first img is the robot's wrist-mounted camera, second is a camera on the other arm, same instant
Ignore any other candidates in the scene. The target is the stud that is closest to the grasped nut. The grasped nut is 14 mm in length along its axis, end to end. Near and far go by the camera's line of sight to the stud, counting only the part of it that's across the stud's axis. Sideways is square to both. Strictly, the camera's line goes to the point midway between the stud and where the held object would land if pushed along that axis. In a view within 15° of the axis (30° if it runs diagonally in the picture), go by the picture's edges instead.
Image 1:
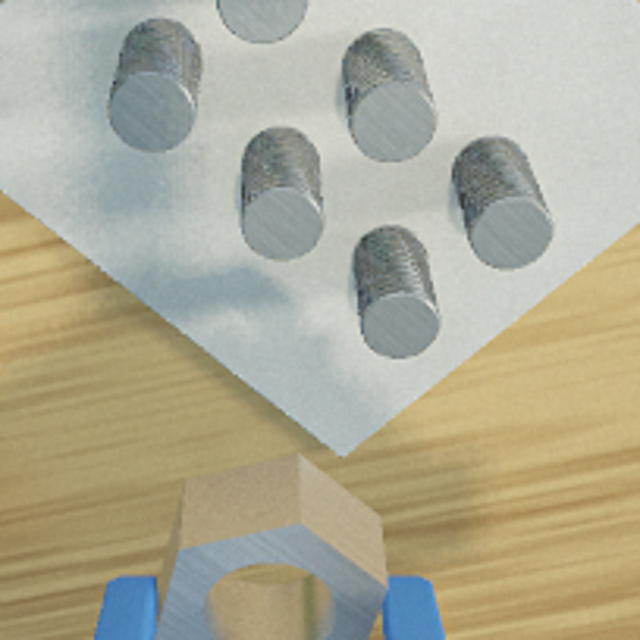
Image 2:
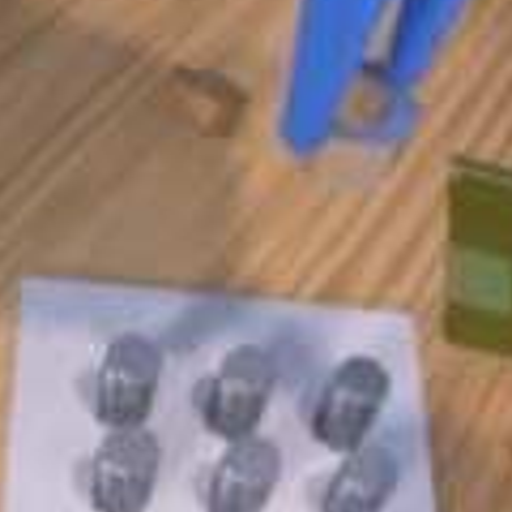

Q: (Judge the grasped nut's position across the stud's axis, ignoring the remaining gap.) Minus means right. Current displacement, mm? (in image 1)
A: 2.3 mm
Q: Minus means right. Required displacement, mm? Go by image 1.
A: -2.3 mm
